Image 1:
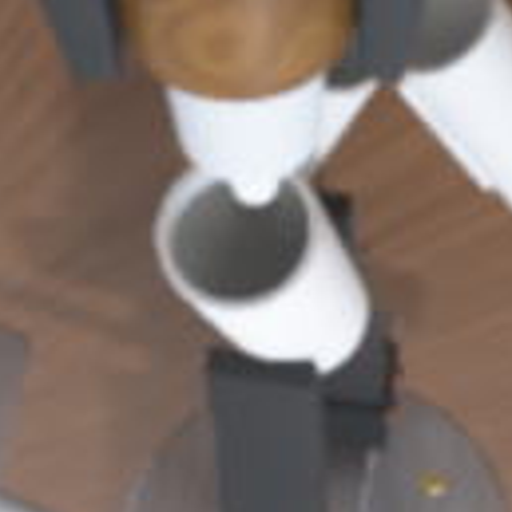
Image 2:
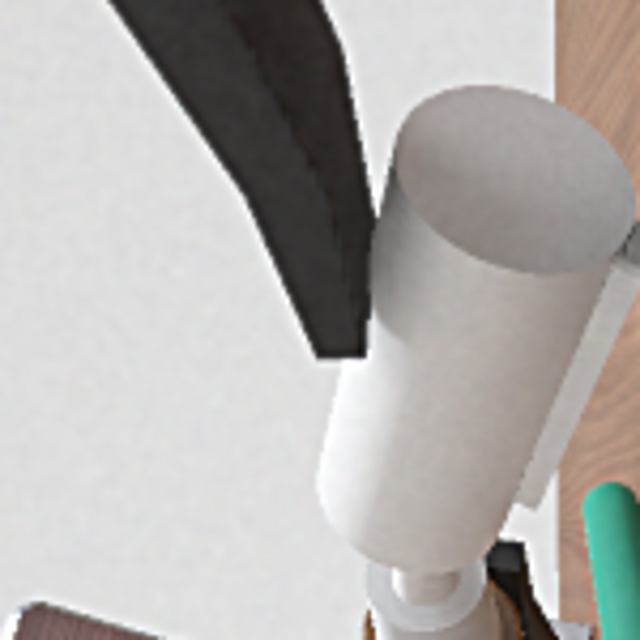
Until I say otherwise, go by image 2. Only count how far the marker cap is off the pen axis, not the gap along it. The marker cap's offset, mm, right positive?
0.7 mm
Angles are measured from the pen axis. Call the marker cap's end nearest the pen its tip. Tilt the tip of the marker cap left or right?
Right
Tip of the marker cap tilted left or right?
Left
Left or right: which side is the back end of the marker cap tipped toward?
Right
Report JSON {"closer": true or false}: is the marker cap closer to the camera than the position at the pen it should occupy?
{"closer": true}
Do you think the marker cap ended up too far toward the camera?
Yes
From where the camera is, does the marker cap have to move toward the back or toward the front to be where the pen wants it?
back
